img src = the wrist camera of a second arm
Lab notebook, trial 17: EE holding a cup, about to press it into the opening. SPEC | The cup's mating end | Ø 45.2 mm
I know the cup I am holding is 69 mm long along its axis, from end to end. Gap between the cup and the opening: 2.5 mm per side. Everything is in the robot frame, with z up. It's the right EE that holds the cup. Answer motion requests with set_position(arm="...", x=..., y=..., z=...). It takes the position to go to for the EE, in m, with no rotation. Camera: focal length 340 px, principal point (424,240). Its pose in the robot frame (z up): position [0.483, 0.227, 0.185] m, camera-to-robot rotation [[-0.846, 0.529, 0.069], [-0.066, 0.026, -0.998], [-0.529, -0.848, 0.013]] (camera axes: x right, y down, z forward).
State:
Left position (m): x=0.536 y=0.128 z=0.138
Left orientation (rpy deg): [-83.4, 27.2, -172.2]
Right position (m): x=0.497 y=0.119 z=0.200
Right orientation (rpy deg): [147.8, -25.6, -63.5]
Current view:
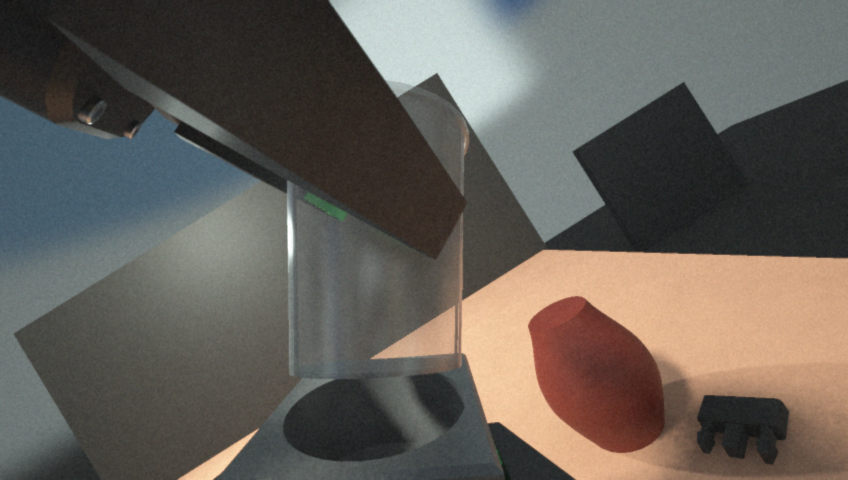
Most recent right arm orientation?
[147.8, -25.6, -63.5]
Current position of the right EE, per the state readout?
x=0.497 y=0.119 z=0.200
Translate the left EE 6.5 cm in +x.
set_position(arm="left", x=0.601, y=0.128, z=0.138)
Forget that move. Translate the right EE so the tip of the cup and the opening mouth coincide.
set_position(arm="right", x=0.504, y=0.115, z=0.191)
